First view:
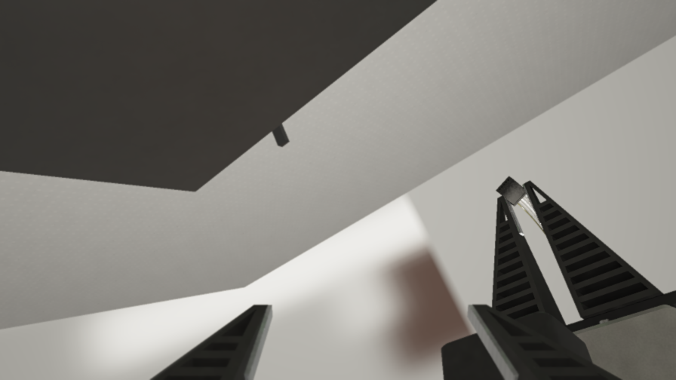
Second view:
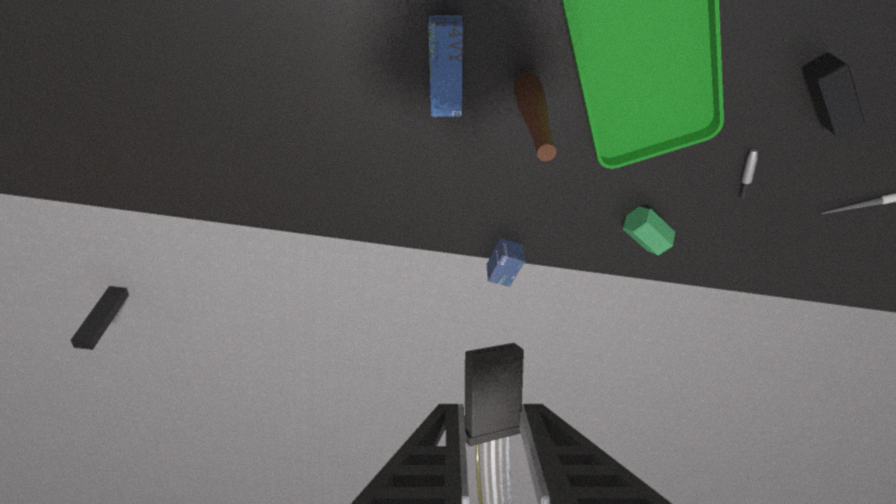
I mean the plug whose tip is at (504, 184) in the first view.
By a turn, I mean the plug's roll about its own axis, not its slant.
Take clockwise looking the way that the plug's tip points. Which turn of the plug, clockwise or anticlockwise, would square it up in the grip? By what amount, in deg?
23.3 degrees anticlockwise

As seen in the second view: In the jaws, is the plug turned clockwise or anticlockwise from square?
Anticlockwise

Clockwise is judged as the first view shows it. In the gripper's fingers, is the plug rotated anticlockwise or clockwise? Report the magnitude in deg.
23.3 degrees anticlockwise
